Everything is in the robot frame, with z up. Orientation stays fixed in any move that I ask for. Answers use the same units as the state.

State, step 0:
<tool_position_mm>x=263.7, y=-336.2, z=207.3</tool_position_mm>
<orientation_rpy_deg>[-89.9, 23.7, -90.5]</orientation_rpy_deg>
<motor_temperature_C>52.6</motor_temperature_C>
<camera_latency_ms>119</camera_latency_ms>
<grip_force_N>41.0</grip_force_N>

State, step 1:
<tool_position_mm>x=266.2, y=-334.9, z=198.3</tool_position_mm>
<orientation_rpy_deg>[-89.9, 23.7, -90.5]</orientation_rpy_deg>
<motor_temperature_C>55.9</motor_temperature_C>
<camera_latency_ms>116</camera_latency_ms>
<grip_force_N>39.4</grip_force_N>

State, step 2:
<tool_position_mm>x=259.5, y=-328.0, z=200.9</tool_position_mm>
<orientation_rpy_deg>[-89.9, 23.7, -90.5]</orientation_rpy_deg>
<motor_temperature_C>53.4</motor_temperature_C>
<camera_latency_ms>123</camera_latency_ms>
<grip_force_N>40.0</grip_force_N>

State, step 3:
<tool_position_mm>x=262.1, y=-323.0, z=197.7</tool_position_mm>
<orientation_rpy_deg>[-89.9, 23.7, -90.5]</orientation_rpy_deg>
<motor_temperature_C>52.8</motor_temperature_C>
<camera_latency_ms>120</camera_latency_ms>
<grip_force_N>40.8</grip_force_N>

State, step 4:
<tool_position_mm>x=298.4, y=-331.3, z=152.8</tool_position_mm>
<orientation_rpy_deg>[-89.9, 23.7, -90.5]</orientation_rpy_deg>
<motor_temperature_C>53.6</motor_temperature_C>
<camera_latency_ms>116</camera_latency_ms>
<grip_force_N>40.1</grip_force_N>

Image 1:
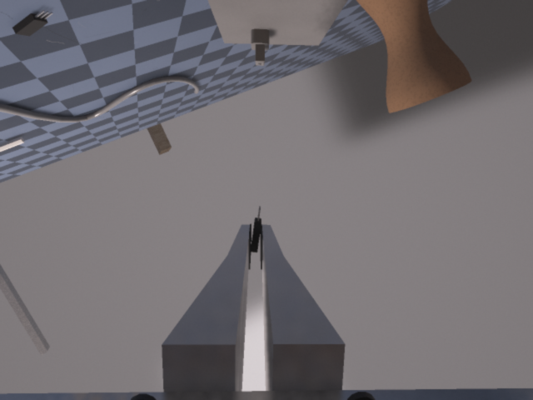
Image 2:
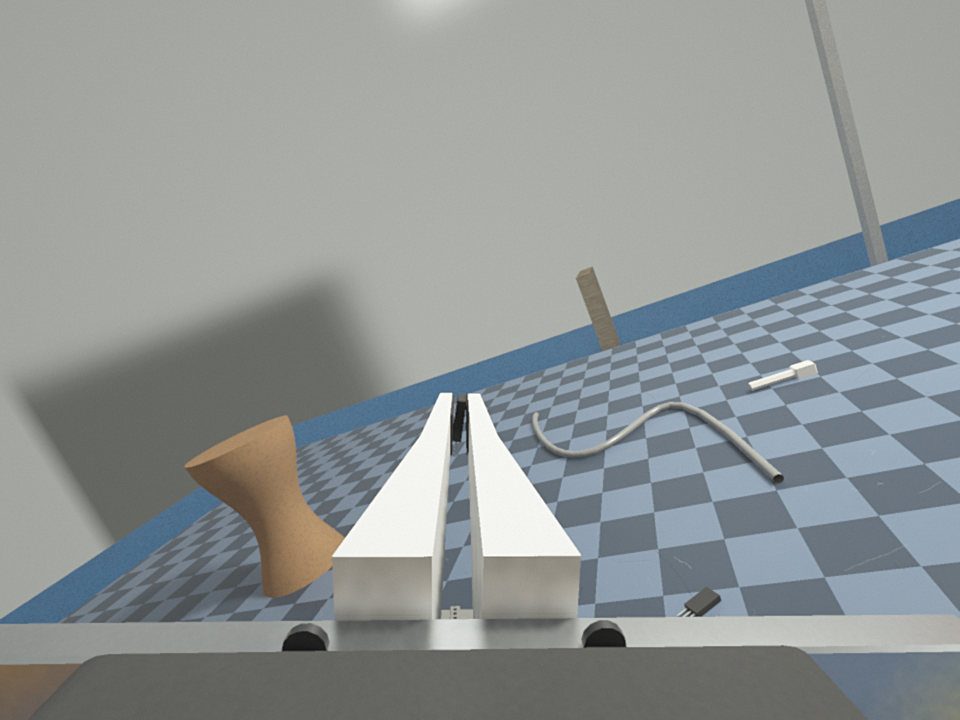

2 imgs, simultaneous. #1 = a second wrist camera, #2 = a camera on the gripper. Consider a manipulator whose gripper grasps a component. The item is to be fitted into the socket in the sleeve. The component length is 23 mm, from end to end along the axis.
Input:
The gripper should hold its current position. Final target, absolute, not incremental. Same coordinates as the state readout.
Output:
x=298.4, y=-331.3, z=152.8
